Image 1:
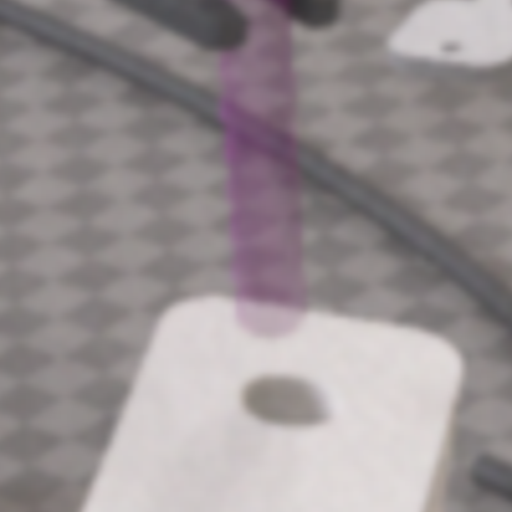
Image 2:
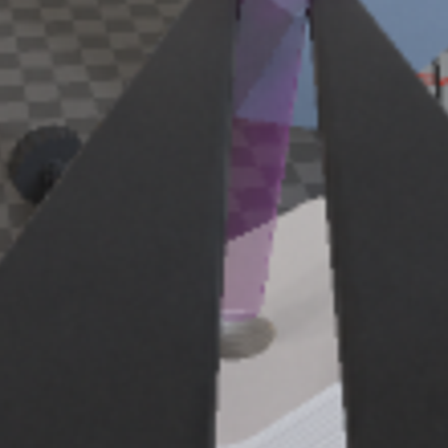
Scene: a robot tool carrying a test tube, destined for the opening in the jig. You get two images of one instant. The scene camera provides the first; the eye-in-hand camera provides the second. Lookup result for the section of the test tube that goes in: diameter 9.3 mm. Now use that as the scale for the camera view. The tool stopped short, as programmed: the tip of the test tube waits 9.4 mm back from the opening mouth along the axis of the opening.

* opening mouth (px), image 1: (290, 399)
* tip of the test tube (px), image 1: (271, 321)
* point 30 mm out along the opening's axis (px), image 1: (310, 205)
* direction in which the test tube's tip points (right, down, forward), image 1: [0.03, 0.75, 0.66]
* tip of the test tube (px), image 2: (231, 305)
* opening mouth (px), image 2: (232, 334)
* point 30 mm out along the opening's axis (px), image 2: (226, 170)
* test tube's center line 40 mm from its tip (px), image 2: (265, 70)
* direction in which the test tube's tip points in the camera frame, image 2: [-0.14, 0.91, 0.38]
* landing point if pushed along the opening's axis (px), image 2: (233, 354)
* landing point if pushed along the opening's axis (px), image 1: (265, 380)
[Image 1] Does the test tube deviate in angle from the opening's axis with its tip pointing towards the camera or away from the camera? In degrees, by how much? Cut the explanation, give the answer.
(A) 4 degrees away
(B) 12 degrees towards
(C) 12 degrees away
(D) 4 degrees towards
A
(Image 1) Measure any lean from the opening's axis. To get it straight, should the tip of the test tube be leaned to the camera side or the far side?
Lean it 4° to the camera side.
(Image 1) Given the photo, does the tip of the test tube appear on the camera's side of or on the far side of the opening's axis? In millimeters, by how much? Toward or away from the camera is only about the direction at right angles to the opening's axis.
far side, 4.3 mm
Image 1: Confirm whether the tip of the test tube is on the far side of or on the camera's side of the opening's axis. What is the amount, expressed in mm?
far side, 4.3 mm
